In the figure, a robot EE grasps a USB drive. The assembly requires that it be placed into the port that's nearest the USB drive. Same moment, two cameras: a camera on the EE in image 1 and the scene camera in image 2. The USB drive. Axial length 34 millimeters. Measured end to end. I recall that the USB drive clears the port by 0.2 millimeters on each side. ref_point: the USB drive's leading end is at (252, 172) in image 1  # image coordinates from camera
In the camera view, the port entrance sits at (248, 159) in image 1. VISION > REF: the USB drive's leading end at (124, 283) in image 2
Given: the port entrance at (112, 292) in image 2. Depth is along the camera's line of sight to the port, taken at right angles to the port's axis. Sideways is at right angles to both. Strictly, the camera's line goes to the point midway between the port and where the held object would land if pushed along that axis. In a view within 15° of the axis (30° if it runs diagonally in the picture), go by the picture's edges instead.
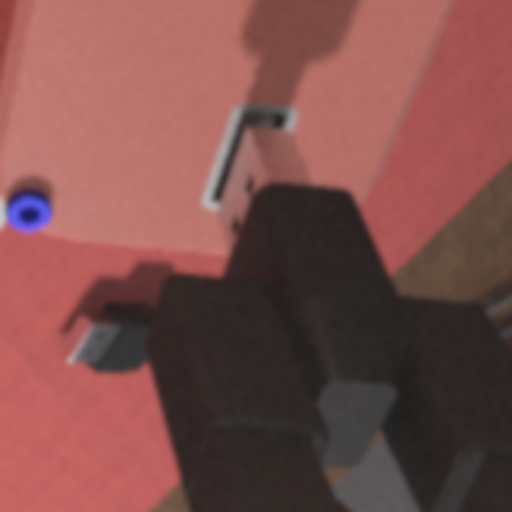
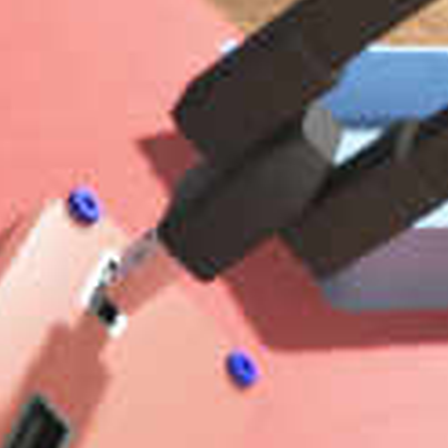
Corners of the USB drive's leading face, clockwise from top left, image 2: (123, 248), (147, 272), (125, 319), (100, 294)
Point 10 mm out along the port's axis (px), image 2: (167, 249)
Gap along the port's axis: 2.2 mm
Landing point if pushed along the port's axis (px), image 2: (112, 292)
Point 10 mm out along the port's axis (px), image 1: (270, 221)
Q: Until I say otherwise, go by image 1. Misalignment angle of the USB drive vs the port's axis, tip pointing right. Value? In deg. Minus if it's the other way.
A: 0
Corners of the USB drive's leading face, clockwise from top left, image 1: (247, 124), (291, 128), (257, 218), (215, 214)
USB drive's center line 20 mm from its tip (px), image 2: (238, 195)
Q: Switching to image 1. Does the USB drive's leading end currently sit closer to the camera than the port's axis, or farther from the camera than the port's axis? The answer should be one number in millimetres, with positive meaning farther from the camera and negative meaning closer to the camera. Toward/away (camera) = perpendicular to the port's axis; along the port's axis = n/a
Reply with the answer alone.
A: 0.0
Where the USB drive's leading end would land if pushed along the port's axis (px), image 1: (247, 160)
